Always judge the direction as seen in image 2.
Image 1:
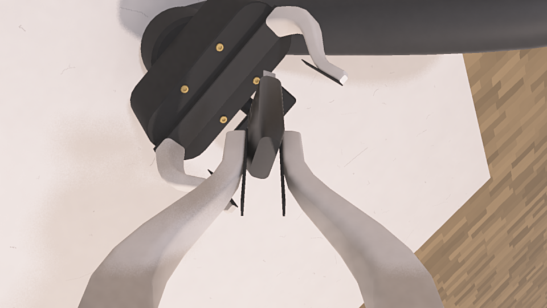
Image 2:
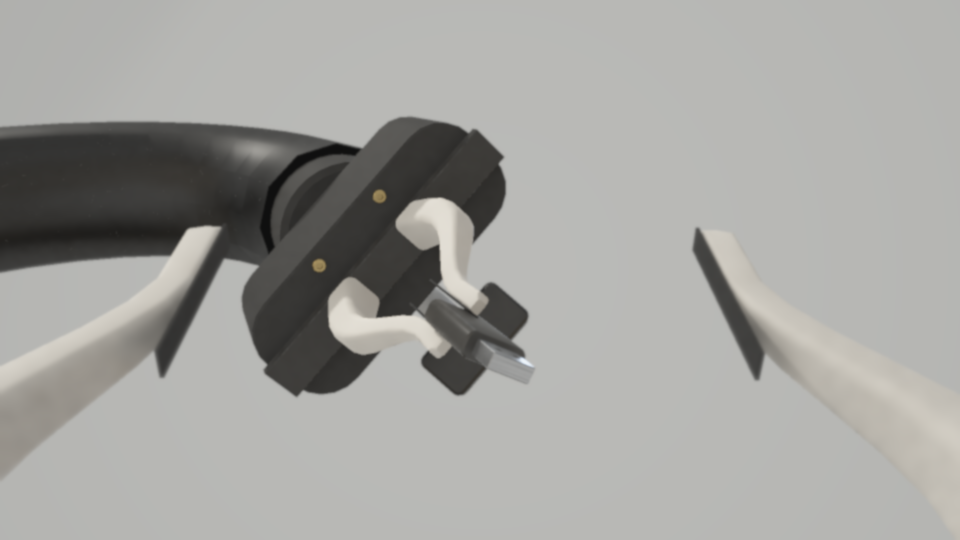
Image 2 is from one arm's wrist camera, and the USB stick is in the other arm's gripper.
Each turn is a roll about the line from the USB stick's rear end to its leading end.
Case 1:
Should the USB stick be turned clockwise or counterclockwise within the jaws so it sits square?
Clockwise

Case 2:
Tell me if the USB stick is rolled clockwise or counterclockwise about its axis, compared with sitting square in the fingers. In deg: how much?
Counterclockwise, 17°
